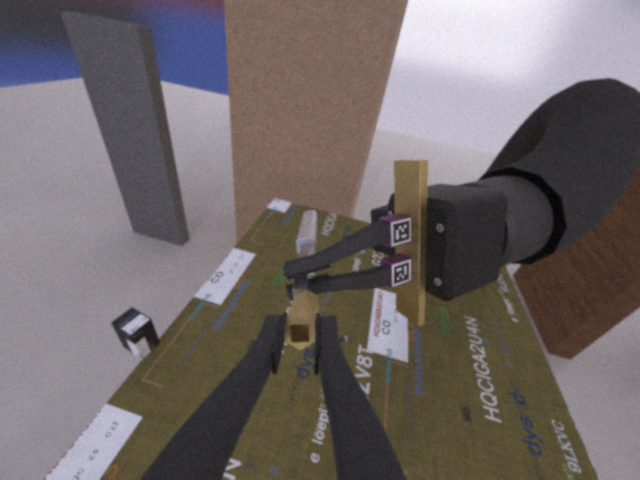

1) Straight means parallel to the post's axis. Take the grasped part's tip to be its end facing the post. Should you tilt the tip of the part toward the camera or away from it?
toward

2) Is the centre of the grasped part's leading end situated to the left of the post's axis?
no

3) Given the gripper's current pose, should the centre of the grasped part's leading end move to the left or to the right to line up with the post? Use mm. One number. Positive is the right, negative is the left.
-4.1

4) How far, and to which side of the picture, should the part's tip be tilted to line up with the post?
3° to the left

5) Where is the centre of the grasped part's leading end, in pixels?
(306, 302)

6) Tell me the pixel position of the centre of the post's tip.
(299, 294)

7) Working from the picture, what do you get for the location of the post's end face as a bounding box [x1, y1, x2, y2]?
[291, 288, 306, 300]

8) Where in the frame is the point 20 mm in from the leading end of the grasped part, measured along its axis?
(302, 319)

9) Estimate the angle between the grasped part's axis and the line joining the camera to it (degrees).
20

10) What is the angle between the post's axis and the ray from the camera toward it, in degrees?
30

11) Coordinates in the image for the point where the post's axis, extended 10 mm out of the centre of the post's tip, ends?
(297, 305)

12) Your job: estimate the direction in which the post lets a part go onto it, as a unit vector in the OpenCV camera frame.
[0.00, -0.32, 0.95]

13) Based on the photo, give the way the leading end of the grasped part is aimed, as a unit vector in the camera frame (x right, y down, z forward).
[0.03, -0.13, 0.99]

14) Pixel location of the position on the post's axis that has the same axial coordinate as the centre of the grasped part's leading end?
(298, 300)

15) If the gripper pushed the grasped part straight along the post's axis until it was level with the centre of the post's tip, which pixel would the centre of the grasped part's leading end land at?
(307, 296)
